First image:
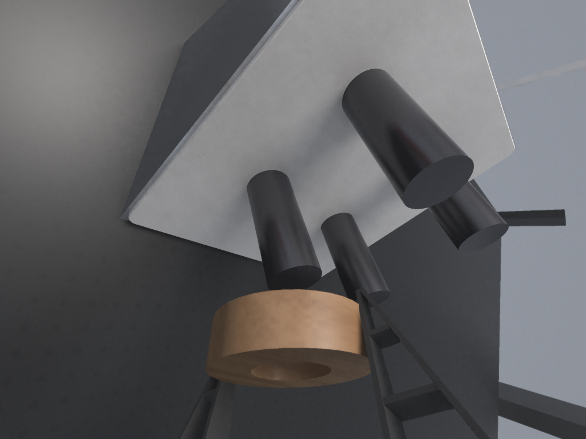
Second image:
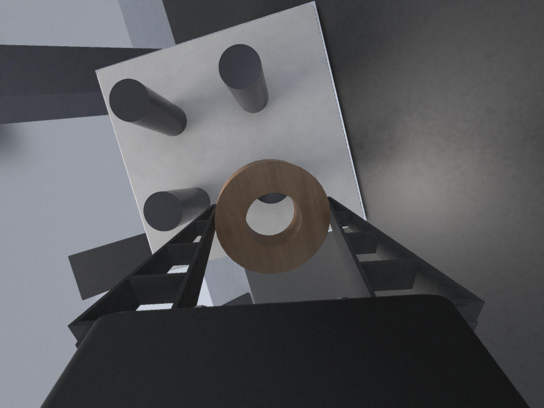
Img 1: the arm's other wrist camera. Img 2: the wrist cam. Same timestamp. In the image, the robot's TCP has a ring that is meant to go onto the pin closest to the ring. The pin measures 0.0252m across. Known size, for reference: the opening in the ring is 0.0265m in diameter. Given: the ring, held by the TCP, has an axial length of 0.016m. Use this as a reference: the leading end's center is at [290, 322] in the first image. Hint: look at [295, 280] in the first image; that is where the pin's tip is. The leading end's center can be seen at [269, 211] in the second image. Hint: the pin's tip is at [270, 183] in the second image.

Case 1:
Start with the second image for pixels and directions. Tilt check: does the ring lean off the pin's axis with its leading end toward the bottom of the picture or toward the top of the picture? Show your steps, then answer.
Leading end at [269, 211]
10 mm back along its center line: [272, 216]
If it were straight, that would be at [268, 214]
The difference has a component of 2.5 px toward the bottom of the picture
At about 2.01 px/mm, that's 2.5 / 2.01 = 1.2 mm
Its rear end leans asin(1.2 / 10) = 7° that way, so its leading end points toward the top of the picture
Answer: Up
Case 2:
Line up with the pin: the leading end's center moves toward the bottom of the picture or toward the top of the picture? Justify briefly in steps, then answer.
Leading end at [269, 211], pin at [270, 183]
Gap along the axis ≈ 21.8 mm
Pushed straight on, it lands at [271, 206]
Its miss has a component of 23.8 px toward the bottom of the picture
Scale that way ≈ 1.65 px/mm
Offset = 23.8 / 1.65 = 14.4 mm
Answer: Up
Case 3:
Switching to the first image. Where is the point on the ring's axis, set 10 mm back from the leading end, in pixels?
[290, 351]
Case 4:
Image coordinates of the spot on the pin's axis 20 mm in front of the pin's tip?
[307, 324]
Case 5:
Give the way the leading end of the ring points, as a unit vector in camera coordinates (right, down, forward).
[-0.02, -0.77, 0.63]
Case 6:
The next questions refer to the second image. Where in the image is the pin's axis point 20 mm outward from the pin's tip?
[268, 184]
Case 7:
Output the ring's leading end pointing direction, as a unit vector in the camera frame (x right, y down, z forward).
[-0.14, -0.23, 0.96]
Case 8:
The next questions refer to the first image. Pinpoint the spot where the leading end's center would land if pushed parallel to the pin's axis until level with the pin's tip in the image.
[277, 271]
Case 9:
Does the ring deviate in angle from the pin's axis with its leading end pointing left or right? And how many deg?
13 degrees right
